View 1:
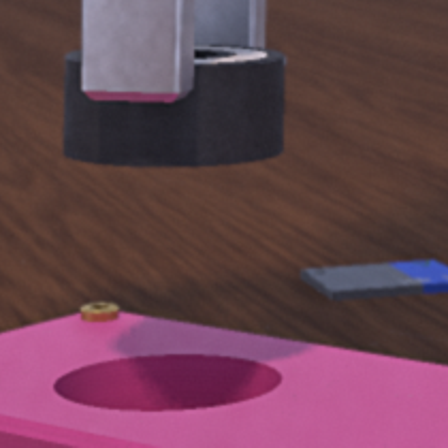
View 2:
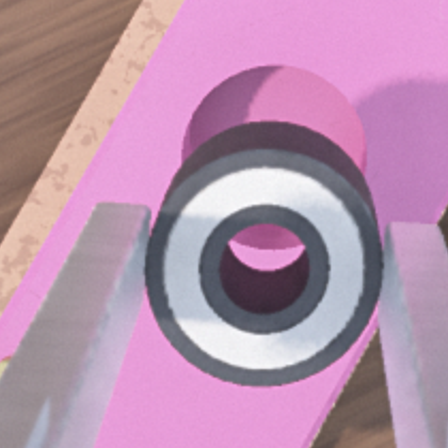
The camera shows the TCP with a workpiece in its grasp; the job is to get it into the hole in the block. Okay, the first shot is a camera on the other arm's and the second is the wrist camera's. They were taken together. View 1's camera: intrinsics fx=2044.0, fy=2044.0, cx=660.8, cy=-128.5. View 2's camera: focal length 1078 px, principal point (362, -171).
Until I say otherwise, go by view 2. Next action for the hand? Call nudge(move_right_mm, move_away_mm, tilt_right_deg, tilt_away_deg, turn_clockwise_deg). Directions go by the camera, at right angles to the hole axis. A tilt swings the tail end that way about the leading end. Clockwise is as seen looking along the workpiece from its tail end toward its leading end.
nudge(0.0, 0.0, 0, 0, 0)
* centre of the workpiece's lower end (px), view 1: (174, 151)
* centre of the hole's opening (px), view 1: (169, 381)
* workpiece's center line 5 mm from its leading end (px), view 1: (175, 109)
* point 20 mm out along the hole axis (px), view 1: (172, 215)
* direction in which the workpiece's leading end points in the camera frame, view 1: [-0.02, 1.00, 0.01]
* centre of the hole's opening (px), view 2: (274, 157)
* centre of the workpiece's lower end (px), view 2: (268, 228)
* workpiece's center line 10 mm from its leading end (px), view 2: (265, 262)
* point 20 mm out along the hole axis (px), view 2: (270, 206)
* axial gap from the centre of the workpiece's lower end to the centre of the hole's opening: 0.028 m
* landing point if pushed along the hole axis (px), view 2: (274, 157)
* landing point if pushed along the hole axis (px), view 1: (169, 381)
